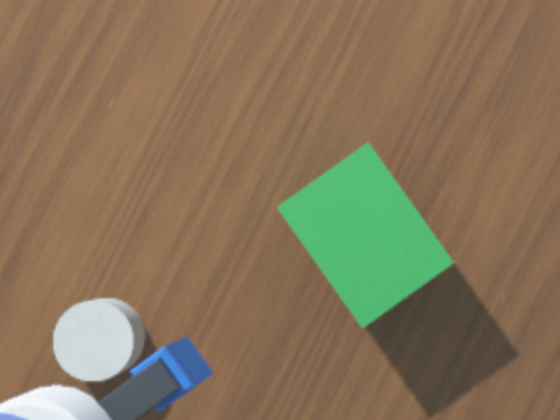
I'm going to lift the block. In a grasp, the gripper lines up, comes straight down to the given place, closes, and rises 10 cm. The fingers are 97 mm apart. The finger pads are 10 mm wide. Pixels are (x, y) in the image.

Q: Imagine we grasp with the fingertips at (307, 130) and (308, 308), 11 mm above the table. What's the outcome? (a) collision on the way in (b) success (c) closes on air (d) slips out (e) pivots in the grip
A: d
